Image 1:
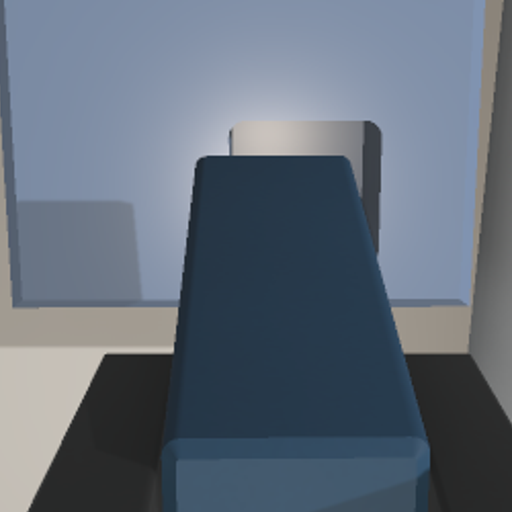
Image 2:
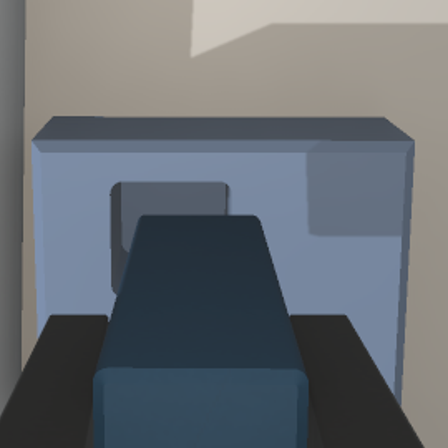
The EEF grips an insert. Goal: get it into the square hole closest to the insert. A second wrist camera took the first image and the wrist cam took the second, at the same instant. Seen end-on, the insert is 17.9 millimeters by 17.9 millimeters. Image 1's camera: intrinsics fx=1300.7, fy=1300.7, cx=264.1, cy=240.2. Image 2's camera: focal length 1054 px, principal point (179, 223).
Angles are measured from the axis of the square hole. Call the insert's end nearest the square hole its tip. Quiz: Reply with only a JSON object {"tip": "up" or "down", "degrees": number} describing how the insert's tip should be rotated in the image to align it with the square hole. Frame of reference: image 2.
{"tip": "up", "degrees": 2}
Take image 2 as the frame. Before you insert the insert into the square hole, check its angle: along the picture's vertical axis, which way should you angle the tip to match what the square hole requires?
Up
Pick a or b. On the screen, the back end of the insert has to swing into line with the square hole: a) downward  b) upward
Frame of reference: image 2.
a
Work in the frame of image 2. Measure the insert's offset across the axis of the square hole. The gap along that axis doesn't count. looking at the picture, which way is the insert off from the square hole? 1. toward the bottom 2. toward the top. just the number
1
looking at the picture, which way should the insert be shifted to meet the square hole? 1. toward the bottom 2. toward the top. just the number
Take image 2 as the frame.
2
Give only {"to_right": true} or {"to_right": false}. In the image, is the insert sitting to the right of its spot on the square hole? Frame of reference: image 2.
{"to_right": true}
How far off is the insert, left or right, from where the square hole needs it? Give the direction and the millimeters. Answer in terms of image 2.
4.4 mm right
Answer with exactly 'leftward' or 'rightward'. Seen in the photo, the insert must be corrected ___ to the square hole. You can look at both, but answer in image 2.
leftward
